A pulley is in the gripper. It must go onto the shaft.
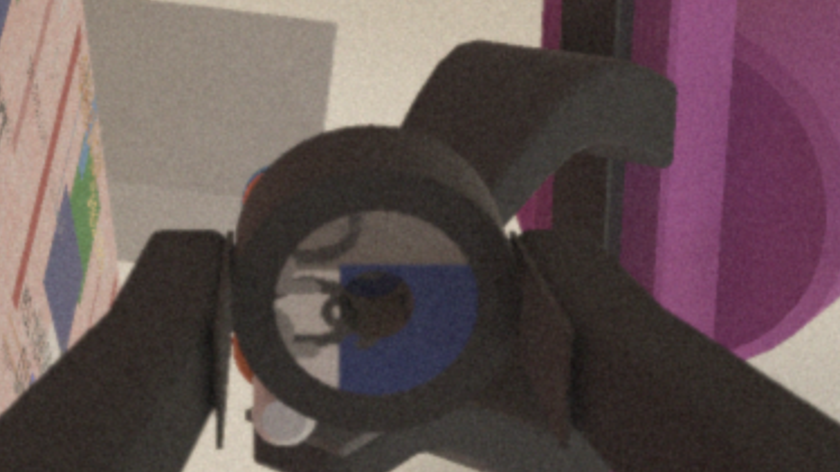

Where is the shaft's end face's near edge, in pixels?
(282, 399)
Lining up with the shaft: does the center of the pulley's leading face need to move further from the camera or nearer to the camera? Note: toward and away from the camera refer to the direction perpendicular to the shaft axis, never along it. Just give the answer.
further
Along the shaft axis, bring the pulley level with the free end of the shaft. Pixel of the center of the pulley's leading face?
(366, 242)
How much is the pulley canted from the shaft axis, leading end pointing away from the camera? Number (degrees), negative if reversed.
-6
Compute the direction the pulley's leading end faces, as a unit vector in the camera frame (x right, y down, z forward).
[0.00, -0.30, 0.96]
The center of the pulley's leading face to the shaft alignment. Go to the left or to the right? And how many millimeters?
11.5 mm left
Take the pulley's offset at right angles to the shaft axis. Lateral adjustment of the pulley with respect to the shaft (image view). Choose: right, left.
Left
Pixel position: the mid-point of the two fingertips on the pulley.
(370, 278)
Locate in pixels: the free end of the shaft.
(284, 420)
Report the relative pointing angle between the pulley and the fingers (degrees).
8
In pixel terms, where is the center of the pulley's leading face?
(367, 247)
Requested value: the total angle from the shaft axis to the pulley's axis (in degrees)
6
